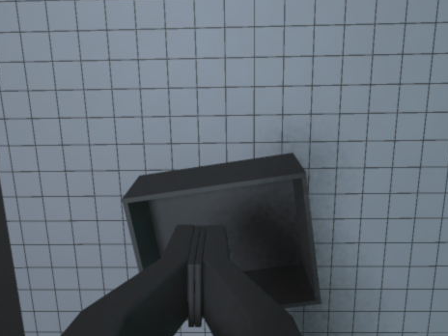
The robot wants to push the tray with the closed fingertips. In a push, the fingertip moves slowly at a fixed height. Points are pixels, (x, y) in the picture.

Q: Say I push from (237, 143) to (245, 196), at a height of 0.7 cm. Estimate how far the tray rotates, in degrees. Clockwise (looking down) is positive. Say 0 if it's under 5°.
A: 12
